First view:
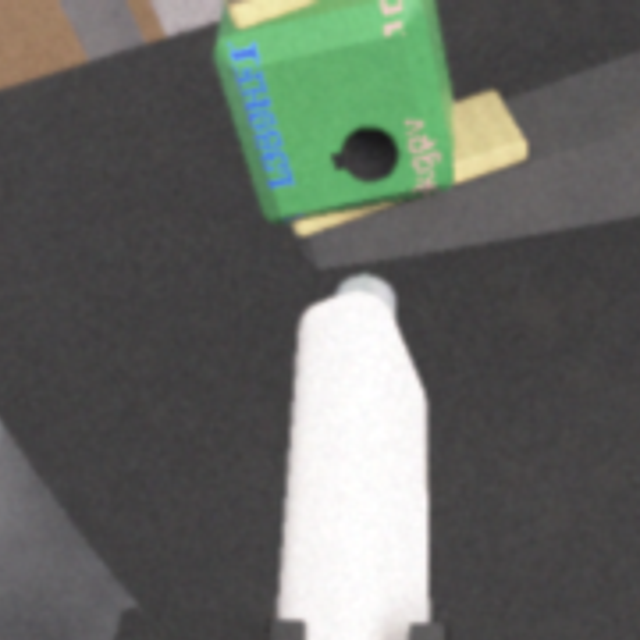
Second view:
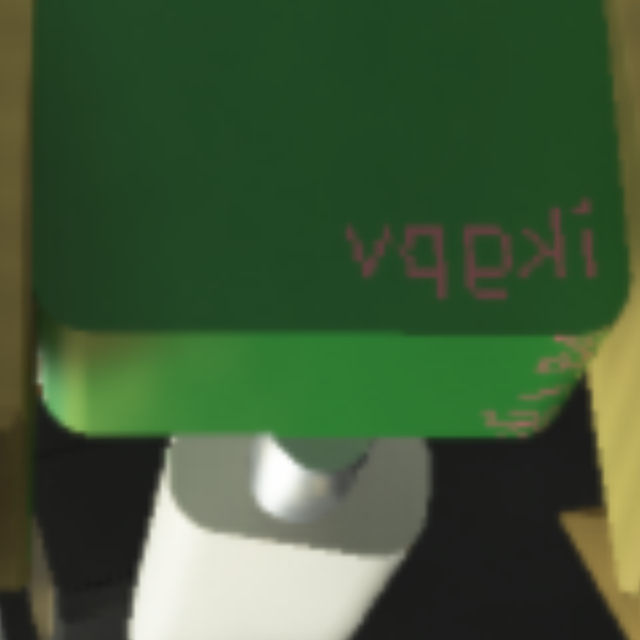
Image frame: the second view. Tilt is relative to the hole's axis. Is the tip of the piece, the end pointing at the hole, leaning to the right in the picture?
Yes
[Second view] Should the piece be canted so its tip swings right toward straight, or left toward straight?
Left
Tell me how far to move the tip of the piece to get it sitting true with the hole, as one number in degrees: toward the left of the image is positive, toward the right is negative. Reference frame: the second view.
2°
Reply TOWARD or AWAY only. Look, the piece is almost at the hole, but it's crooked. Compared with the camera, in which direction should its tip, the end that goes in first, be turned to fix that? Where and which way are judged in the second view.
TOWARD
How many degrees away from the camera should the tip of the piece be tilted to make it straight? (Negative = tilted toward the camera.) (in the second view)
-2°
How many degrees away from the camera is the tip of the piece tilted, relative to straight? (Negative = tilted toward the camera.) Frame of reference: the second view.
2°
